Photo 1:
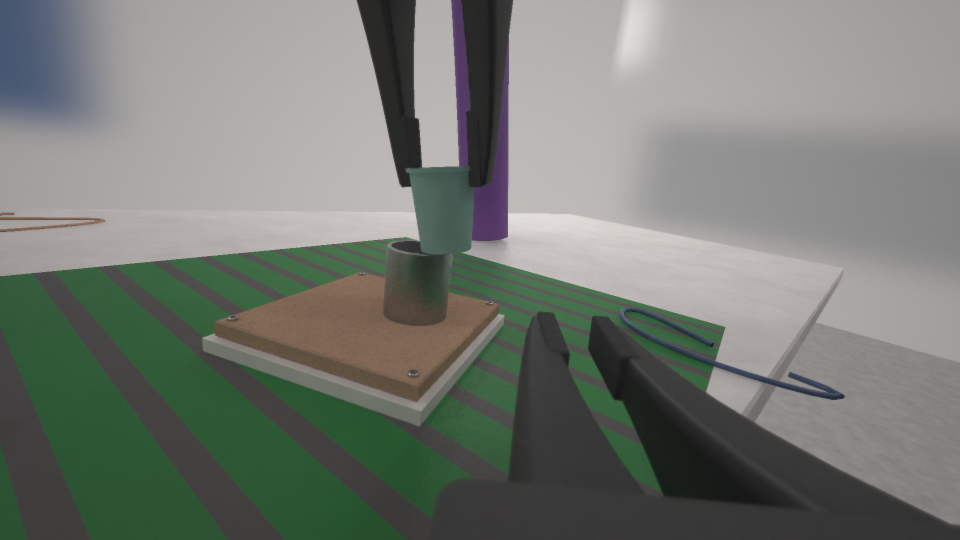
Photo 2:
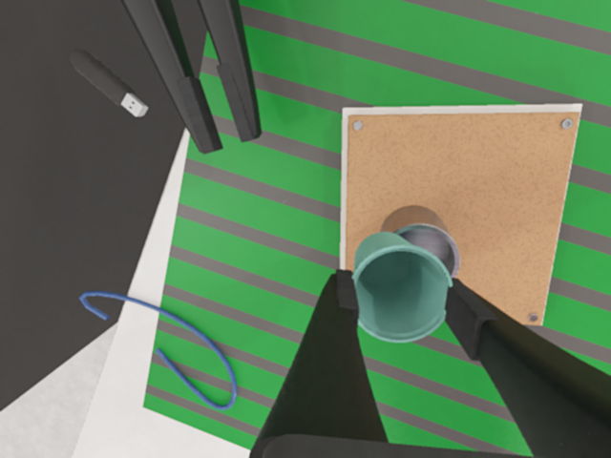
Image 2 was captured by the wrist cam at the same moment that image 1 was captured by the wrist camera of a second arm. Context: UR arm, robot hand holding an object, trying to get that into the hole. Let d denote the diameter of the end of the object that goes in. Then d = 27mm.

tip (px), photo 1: [446, 248]
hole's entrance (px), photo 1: [420, 247]
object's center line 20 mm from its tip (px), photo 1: [444, 211]
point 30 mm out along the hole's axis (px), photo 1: [425, 192]
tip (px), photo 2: [383, 260]
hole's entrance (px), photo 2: [418, 261]
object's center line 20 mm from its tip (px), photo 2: [390, 274]
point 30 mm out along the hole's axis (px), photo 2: [424, 289]
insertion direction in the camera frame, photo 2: [0.19, -0.28, 0.94]
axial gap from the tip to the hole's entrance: 2 mm
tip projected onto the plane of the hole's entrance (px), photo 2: [383, 258]
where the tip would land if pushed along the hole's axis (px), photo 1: [446, 252]
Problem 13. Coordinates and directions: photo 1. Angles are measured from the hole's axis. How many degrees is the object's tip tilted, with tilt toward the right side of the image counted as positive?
9°
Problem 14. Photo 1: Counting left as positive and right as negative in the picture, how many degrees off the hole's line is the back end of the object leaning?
9°
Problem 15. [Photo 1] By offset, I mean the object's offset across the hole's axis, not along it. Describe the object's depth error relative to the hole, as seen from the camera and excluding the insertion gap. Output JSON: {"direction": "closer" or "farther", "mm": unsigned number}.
{"direction": "closer", "mm": 7}
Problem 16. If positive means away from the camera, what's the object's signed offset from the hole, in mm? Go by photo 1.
-7 mm
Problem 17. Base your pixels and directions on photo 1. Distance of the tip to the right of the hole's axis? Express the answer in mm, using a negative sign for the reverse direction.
+14
